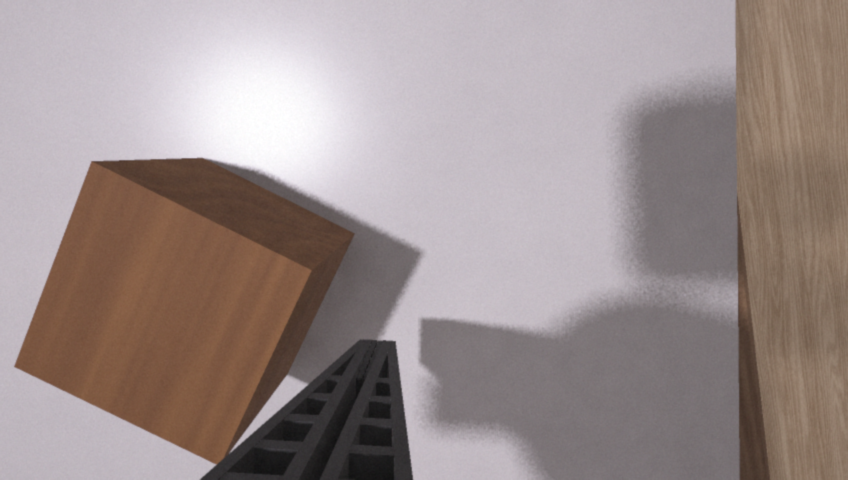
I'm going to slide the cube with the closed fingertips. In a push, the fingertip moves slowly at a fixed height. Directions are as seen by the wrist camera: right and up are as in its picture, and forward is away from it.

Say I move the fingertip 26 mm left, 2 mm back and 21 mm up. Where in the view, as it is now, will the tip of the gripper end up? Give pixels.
[270, 285]

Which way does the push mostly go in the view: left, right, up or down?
left

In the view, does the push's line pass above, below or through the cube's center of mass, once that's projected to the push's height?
Above it

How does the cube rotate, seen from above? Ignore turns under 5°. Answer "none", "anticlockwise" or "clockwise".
anticlockwise
